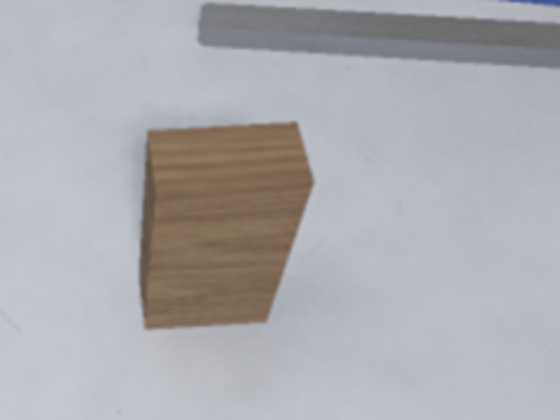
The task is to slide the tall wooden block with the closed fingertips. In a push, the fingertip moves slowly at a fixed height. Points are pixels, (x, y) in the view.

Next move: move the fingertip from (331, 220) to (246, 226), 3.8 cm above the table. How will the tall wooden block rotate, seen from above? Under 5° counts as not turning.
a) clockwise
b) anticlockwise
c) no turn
b
